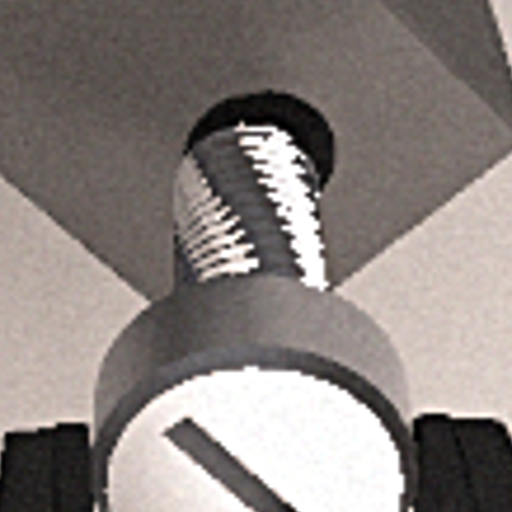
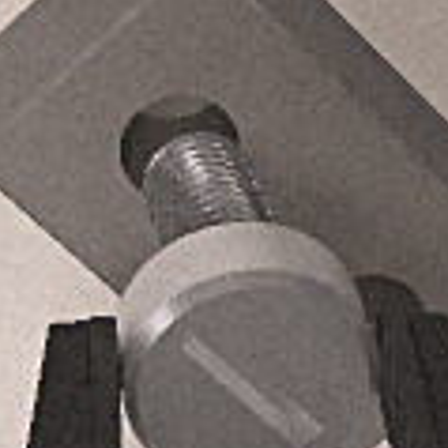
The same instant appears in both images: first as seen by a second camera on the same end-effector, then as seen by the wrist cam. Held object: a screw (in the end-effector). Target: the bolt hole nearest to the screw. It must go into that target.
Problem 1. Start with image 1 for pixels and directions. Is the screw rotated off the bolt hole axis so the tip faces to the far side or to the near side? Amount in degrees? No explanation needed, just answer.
far side, 0.6 degrees
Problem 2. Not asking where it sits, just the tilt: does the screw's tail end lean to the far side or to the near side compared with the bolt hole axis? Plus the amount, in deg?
near side, 0.6 degrees
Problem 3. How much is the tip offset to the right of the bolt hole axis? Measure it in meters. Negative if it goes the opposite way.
-0.001
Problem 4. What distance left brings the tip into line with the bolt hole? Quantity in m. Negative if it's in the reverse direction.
-0.001
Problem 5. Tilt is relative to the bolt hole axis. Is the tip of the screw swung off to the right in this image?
Yes.
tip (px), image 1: (245, 184)
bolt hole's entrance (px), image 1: (260, 156)
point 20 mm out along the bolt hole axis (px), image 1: (285, 321)
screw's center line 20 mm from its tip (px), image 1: (250, 356)
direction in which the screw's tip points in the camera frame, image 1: [0.05, -0.58, 0.82]
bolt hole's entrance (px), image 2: (180, 149)
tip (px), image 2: (198, 181)
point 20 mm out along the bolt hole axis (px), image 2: (192, 261)
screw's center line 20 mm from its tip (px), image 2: (229, 298)
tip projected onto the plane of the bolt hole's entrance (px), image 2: (195, 156)
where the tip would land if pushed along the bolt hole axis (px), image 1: (240, 148)
